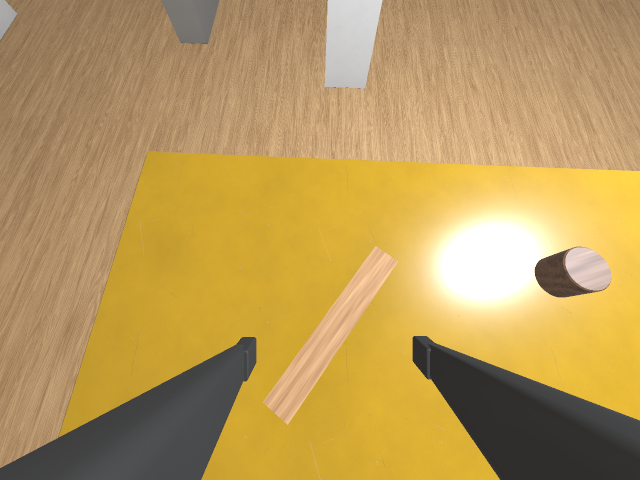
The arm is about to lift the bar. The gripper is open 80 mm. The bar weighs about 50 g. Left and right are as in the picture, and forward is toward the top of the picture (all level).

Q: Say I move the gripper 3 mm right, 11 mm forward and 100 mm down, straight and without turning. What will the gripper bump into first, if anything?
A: The table
